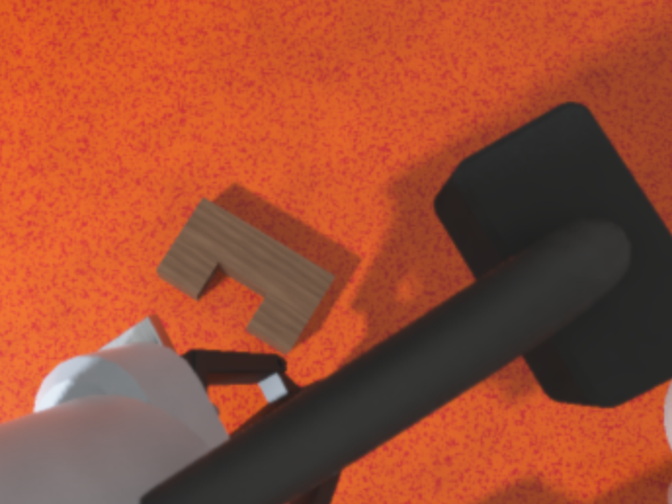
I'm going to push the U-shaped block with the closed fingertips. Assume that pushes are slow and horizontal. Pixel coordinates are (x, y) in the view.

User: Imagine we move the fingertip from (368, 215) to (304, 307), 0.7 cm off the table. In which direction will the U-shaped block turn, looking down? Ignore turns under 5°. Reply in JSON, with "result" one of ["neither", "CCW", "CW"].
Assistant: {"result": "CW"}
